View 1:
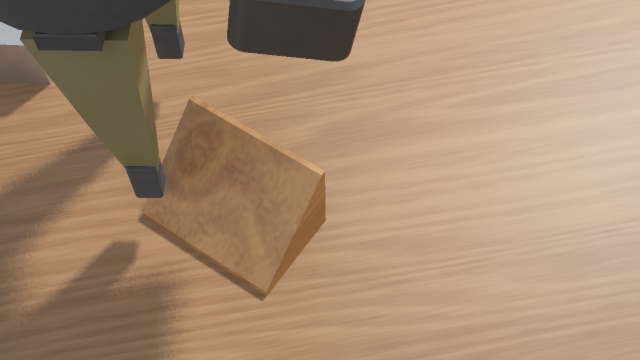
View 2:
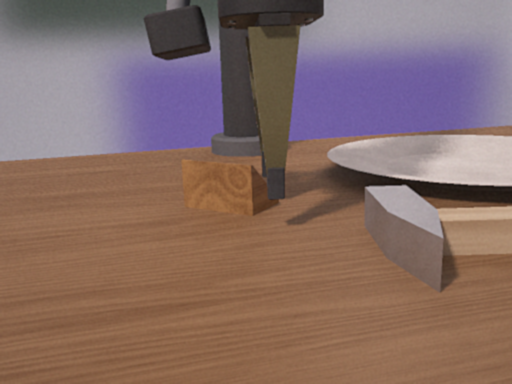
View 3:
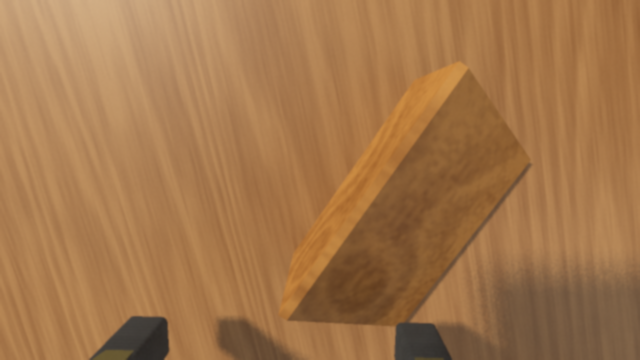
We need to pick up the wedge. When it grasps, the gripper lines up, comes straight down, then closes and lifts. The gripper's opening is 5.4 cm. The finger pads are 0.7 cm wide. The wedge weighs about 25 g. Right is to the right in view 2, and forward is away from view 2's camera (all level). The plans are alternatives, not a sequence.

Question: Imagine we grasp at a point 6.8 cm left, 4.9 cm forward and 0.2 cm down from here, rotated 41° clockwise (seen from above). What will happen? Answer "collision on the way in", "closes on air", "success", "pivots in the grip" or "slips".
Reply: closes on air

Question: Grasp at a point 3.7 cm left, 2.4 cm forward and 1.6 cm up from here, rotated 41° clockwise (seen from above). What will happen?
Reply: The fingers miss it, and close on air.

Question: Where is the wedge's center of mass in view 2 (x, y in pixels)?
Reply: [227, 190]

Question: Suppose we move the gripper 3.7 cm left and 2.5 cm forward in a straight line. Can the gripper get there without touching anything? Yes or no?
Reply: Yes

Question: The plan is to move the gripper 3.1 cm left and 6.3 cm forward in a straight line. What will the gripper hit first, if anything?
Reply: The wedge

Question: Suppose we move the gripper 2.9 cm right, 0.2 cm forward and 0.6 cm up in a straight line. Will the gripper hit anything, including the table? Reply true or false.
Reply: false

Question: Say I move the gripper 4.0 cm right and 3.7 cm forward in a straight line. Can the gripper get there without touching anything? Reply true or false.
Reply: true
